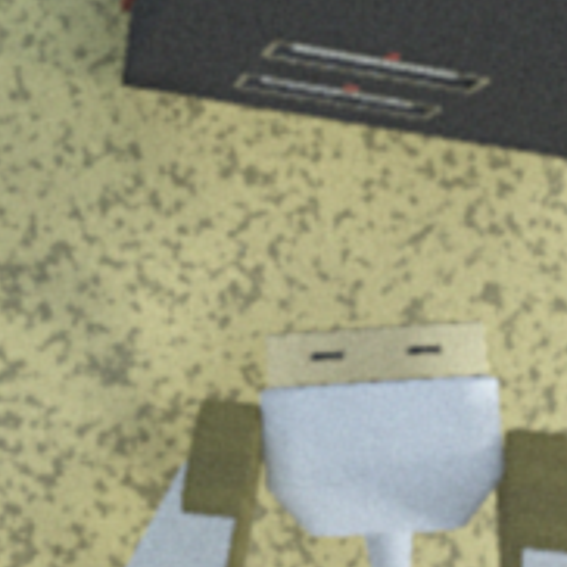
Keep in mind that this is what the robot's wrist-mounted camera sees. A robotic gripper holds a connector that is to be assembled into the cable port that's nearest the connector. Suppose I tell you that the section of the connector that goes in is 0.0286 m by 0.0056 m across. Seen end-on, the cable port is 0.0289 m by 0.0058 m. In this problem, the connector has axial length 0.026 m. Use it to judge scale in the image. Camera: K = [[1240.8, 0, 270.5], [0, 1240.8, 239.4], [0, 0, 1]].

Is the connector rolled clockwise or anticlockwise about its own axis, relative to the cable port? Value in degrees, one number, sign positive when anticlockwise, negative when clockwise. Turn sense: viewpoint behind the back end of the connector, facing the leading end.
19

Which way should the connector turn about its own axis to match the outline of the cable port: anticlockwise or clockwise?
clockwise

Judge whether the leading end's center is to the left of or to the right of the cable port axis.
right

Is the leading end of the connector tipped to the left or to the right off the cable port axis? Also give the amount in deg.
left, 9°

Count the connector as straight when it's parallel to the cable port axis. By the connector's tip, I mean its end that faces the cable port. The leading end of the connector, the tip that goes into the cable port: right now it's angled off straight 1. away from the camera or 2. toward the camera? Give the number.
2

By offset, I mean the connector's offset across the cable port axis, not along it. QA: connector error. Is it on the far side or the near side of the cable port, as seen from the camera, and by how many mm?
Far side, 4.9 mm

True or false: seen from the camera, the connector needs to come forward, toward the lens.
True
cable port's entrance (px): (376, 67)
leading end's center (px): (373, 327)
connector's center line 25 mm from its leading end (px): (386, 518)
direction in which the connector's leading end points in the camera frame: [-0.06, -0.99, 0.10]
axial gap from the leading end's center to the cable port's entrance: 34.2 mm
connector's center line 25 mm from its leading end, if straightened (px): (356, 518)
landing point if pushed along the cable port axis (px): (394, 79)
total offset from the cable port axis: 5.5 mm
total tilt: 10°
